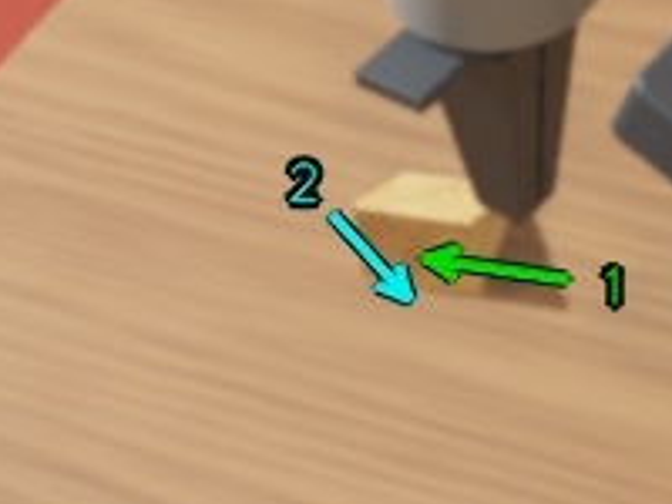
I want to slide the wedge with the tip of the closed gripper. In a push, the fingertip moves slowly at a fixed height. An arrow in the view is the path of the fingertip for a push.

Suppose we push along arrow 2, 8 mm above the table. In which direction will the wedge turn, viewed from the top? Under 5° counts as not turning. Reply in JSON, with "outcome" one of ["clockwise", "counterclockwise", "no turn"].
{"outcome": "counterclockwise"}
